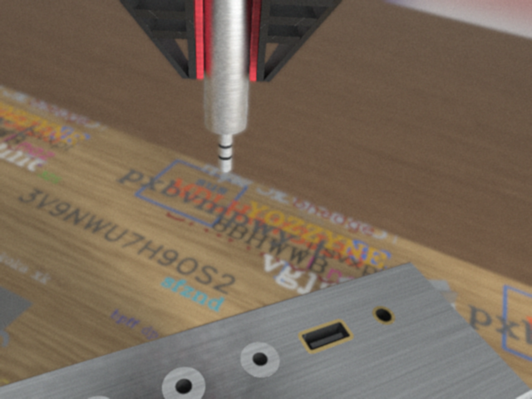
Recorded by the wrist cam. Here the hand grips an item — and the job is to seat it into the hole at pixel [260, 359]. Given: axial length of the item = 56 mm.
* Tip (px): (224, 169)
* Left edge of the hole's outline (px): (252, 358)
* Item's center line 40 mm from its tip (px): (227, 17)
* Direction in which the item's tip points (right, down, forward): [-0.07, 0.78, 0.62]
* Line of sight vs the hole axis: 34°
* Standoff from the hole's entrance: 29.5 mm
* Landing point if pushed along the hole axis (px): (216, 249)
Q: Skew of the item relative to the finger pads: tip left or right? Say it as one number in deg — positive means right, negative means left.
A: 0
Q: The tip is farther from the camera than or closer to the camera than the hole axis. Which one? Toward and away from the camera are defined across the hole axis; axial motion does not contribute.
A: Farther
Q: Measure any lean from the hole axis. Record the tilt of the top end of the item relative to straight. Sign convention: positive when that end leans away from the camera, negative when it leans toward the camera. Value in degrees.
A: -2°
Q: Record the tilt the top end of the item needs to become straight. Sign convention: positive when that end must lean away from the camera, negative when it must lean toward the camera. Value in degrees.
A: 2°
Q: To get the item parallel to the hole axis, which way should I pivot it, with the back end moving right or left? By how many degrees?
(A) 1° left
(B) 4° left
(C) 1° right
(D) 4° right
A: D
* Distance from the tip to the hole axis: 38.9 mm
